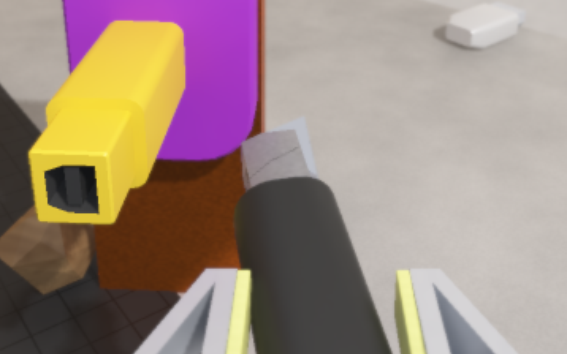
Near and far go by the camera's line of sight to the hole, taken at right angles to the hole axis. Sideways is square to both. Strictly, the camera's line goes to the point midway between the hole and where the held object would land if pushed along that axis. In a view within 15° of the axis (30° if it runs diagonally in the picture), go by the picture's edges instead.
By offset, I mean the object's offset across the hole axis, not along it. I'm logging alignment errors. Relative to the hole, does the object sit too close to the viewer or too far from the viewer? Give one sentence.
It sits too close to the viewer.
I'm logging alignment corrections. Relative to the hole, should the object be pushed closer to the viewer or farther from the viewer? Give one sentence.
It should be pushed farther from the viewer.
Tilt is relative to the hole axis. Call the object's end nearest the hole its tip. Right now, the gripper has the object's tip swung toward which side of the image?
Left
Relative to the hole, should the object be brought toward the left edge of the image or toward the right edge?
It should be brought toward the left edge.
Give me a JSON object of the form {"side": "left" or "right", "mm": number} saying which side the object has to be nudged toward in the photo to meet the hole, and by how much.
{"side": "left", "mm": 24}
